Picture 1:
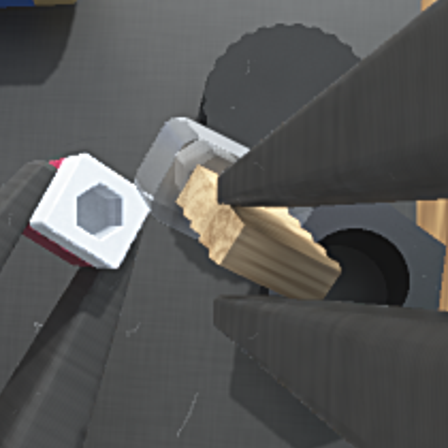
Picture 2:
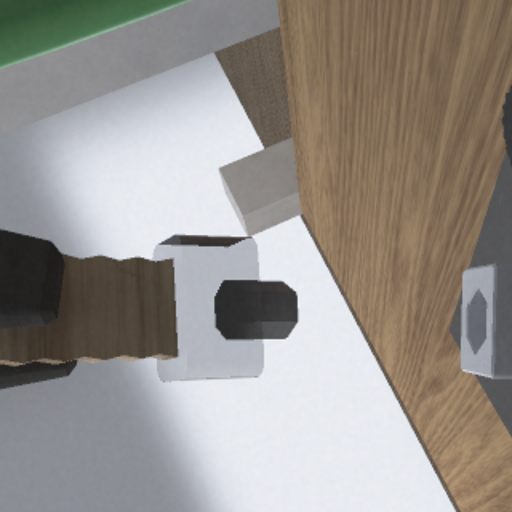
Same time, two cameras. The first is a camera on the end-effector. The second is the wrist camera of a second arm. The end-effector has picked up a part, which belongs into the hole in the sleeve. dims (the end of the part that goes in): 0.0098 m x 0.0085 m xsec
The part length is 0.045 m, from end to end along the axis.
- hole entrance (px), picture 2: (476, 320)
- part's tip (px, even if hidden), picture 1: (200, 165)
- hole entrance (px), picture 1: (100, 211)
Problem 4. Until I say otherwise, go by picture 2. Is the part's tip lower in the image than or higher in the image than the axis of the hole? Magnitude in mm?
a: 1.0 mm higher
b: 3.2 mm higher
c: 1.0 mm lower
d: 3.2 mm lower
a
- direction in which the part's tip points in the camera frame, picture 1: [-0.01, -0.38, 0.92]
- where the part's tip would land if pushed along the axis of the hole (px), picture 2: (460, 314)
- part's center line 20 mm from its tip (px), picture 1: (230, 204)
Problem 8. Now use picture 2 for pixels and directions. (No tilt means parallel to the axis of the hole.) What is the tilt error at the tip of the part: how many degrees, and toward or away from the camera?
25° away from the camera
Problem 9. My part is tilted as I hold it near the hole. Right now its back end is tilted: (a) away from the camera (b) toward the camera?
b
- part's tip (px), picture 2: (286, 309)
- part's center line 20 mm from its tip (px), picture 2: (171, 309)
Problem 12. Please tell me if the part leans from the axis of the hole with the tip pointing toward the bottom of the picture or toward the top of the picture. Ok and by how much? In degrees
1° up
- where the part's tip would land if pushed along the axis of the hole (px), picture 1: (125, 177)
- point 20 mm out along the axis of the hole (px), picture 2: (356, 317)
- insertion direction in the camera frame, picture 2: [0.99, 0.02, 0.16]
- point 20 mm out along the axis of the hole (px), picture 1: (144, 208)
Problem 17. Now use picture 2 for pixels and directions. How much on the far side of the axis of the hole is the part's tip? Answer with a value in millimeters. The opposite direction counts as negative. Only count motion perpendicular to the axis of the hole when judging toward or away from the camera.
8.4
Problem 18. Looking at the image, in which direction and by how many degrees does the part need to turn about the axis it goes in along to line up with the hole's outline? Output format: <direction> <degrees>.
clockwise 7
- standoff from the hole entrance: 30.6 mm
